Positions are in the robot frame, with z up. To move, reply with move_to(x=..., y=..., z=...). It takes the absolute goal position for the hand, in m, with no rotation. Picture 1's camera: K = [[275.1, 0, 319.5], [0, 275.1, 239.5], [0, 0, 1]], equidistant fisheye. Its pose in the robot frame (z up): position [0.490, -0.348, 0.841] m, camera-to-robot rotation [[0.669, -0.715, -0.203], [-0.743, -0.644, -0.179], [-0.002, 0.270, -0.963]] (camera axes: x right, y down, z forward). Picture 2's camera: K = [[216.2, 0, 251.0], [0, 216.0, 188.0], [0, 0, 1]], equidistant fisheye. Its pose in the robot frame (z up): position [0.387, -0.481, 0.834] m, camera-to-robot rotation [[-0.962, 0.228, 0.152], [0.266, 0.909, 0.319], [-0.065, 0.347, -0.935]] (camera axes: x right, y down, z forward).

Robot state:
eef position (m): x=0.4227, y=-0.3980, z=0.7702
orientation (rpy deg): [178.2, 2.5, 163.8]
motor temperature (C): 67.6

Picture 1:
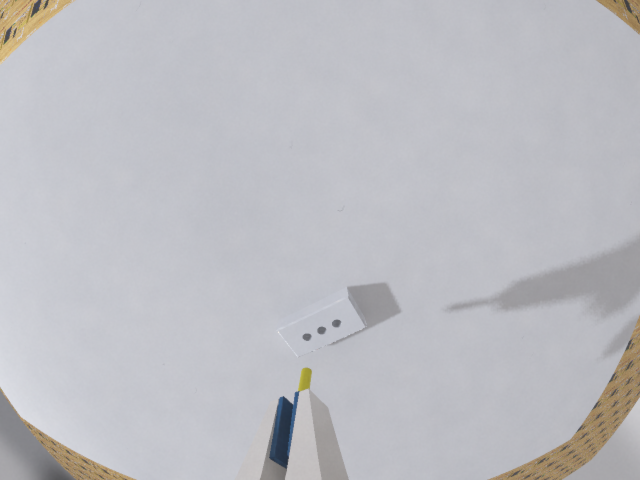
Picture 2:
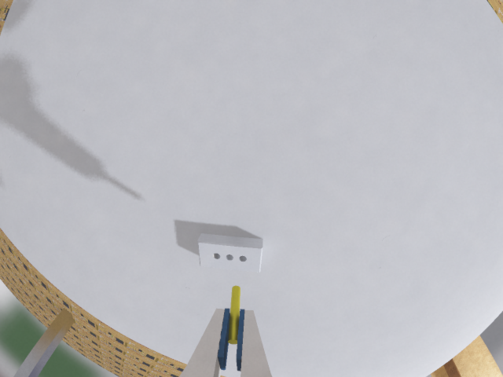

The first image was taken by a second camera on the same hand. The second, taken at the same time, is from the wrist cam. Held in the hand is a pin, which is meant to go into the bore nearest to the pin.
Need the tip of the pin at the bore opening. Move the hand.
move_to(x=0.4217, y=-0.3977, z=0.7436)
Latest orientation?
[178.2, 2.5, 163.8]
